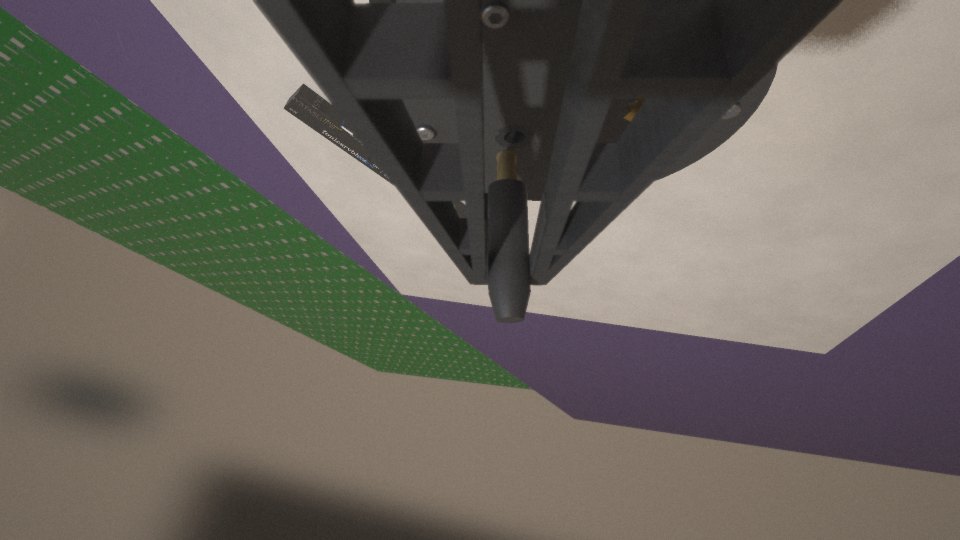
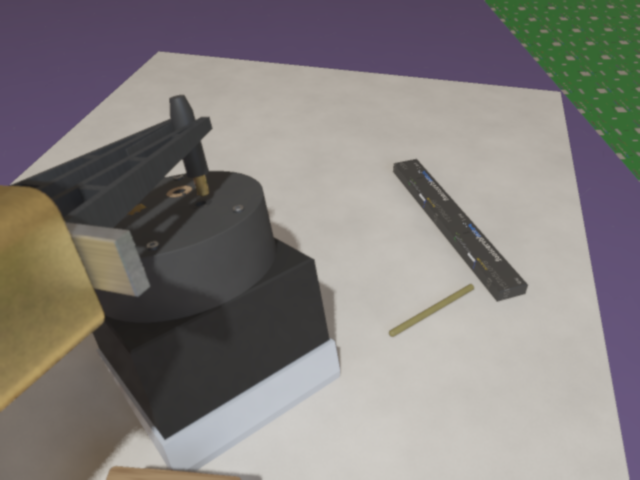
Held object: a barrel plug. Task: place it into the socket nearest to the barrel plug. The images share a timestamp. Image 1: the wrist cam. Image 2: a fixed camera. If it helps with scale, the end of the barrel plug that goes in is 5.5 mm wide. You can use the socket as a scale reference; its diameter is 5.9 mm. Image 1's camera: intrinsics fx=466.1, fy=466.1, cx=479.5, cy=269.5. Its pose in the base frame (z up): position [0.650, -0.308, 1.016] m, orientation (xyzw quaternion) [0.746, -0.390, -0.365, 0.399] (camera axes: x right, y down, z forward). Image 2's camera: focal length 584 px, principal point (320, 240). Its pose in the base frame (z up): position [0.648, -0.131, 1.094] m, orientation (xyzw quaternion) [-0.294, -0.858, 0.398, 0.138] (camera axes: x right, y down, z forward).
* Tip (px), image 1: (506, 153)
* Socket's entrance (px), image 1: (514, 137)
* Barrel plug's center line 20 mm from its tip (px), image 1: (507, 219)
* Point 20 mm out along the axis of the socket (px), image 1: (516, 202)
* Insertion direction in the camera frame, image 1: [0.00, -0.95, 0.32]
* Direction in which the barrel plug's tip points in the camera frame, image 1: [0.00, -0.95, 0.32]
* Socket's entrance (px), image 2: (200, 203)
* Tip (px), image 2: (203, 194)
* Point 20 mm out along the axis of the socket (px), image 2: (189, 164)
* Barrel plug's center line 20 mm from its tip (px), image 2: (193, 155)
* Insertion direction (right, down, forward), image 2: [0.16, 0.87, 0.47]
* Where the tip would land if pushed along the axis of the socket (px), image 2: (206, 202)
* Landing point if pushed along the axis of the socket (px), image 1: (506, 140)
